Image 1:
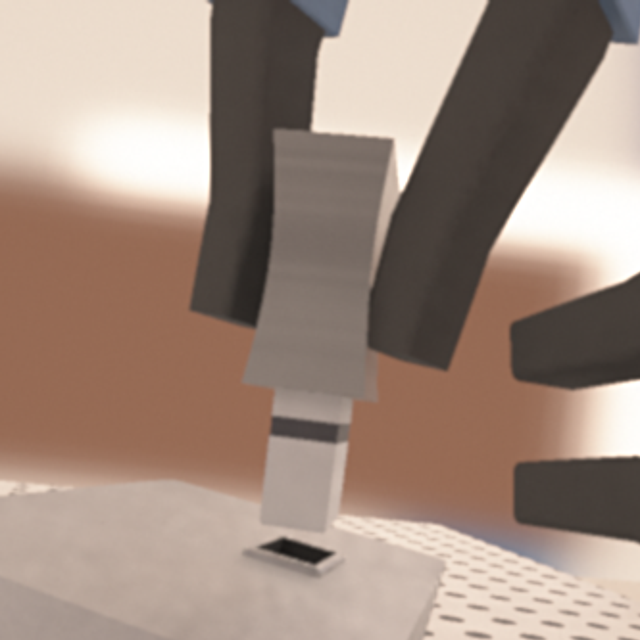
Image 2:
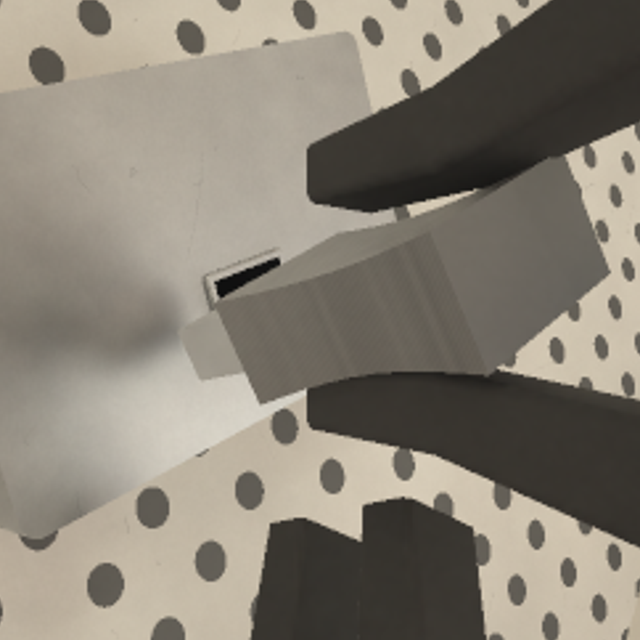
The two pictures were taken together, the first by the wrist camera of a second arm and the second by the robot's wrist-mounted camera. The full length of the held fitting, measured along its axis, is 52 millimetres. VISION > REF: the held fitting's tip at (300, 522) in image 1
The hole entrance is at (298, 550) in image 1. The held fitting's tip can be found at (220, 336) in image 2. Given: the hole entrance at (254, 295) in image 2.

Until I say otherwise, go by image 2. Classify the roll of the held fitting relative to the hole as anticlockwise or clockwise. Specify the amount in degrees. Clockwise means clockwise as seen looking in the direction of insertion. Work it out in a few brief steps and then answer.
Across its leading end, its midline runs from (210, 312) to (231, 359)
Matched to the hole, that would run from (212, 312) to (229, 360)
So it's rolled about 6° anticlockwise
So: 6° anticlockwise
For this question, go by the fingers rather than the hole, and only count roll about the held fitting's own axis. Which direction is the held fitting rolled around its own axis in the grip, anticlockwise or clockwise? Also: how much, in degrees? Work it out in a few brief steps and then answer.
Across its leading end, its midline runs from (210, 312) to (231, 359)
Square in the fingers, that would run from (218, 310) to (222, 361)
So it's rolled about 26° anticlockwise
So: 26° anticlockwise
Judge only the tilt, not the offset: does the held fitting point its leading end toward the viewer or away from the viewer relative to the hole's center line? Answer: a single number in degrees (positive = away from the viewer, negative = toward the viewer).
3
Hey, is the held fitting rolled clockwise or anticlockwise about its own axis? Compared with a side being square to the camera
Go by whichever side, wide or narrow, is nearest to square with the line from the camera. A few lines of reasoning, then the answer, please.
Across its leading end, its midline runs from (210, 312) to (231, 359)
Square to the camera, that would run from (214, 311) to (227, 361)
So it's rolled about 13° anticlockwise
So: Anticlockwise
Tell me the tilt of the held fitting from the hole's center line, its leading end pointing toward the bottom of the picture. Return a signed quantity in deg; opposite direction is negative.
7
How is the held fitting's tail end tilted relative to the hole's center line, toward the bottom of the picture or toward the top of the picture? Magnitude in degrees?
7° up
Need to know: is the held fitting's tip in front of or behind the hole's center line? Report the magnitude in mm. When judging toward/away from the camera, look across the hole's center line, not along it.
15.8 mm in front
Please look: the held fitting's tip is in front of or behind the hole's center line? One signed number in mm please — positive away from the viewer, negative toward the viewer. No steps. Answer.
-15.8
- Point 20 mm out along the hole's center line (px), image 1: (329, 433)
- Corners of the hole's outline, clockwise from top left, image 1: (254, 547), (283, 536), (337, 552), (315, 566)
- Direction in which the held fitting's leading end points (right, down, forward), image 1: [-0.12, 0.98, 0.14]
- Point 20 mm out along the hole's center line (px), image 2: (343, 283)
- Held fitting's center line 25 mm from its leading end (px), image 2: (334, 305)
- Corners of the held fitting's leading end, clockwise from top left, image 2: (177, 331), (241, 295), (261, 340), (199, 379)
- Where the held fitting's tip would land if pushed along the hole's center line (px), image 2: (192, 338)
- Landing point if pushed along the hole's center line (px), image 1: (288, 569)
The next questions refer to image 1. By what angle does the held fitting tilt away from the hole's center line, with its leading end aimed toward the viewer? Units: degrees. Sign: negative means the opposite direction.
0
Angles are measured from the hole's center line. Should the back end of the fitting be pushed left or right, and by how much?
Right, 8°
